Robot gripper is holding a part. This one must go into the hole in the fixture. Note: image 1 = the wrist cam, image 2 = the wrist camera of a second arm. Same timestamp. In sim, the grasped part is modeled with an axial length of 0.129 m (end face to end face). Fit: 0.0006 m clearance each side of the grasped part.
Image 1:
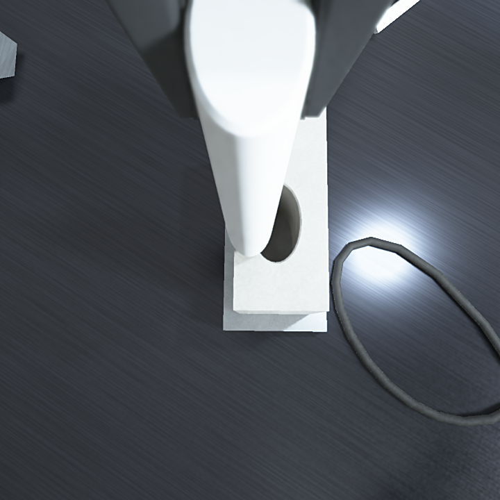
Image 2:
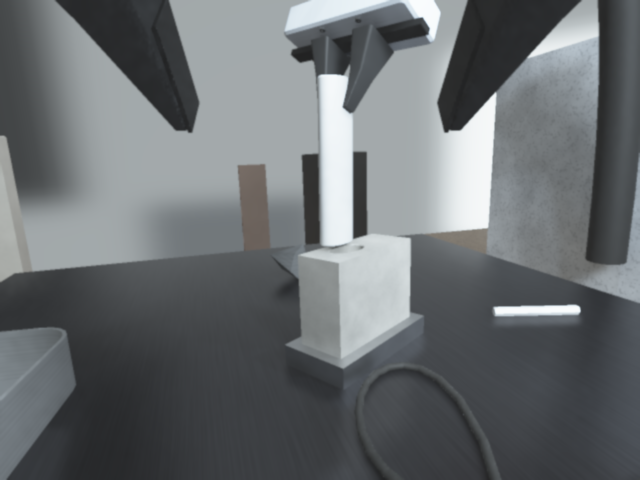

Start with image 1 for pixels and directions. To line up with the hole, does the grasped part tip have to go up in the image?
No

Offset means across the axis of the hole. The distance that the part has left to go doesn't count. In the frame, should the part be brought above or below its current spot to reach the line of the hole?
Below

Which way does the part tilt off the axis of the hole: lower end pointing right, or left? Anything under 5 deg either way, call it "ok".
ok

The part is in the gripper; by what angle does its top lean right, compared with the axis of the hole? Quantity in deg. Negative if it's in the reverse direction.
+1
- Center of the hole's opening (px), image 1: (275,221)
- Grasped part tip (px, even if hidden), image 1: (249,217)
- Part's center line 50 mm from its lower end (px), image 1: (249,182)
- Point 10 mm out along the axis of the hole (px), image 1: (276,216)
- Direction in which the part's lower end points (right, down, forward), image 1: [0.00, 0.16, 0.99]
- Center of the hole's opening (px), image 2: (346,248)
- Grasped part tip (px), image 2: (336,242)
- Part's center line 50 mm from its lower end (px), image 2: (336,182)
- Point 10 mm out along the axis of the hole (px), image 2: (346,236)
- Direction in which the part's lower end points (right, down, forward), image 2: [0.02, 0.97, 0.23]
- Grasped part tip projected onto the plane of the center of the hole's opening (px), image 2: (336,246)
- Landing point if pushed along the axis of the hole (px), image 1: (249,219)

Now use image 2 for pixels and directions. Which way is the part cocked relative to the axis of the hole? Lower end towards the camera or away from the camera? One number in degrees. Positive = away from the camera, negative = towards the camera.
+1
